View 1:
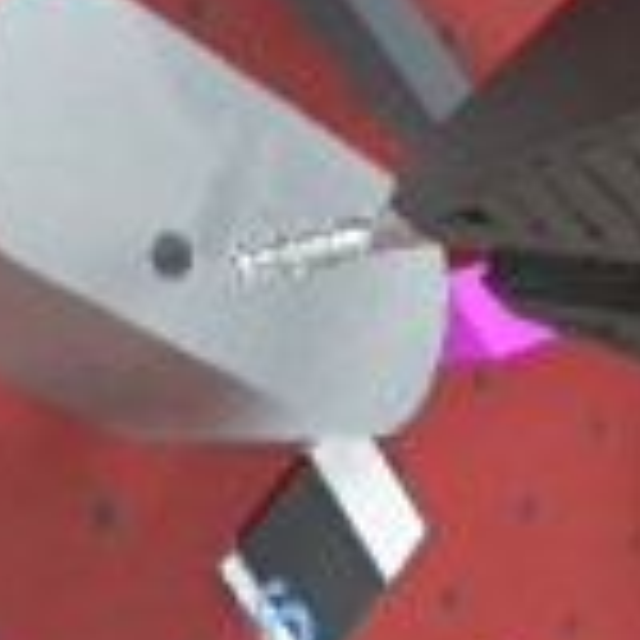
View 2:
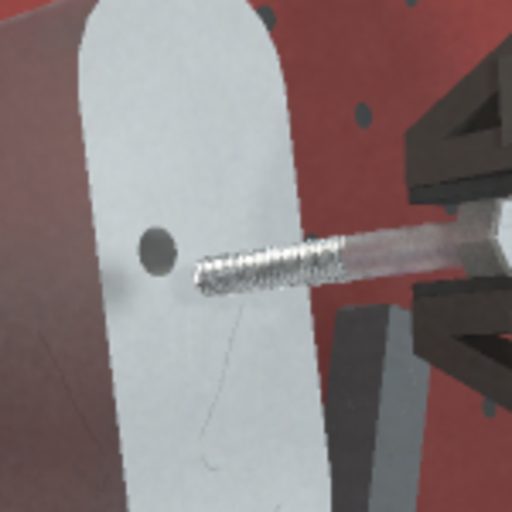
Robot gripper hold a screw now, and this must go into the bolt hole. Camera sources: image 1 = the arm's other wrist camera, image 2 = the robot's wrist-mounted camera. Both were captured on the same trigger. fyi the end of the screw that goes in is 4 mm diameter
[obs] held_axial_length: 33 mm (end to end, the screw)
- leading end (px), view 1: x=241, y=264
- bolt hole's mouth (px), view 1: x=172, y=255
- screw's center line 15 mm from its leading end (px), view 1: x=362, y=237
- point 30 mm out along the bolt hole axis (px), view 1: x=415, y=220
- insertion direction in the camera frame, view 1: [-0.59, 0.06, 0.80]
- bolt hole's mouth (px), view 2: x=157, y=251
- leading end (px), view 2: x=206, y=277
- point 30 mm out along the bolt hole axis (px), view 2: x=399, y=220
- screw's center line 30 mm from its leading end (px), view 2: x=481, y=240
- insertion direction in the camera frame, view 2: [-0.60, 0.05, 0.80]
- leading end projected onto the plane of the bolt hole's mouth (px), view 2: x=159, y=282
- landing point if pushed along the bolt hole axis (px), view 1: x=194, y=270
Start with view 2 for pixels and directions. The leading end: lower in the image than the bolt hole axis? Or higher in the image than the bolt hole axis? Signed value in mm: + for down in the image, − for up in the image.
3.0
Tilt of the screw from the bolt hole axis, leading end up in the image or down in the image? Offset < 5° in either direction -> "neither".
neither
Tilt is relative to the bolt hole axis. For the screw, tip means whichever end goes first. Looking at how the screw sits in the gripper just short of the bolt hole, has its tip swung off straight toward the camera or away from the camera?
Its tip has swung 4° toward the camera.
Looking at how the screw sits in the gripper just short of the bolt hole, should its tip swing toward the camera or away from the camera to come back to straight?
Its tip should swing 4° away from the camera.
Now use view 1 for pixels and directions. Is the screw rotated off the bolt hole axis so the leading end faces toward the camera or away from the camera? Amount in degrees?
toward, 1°
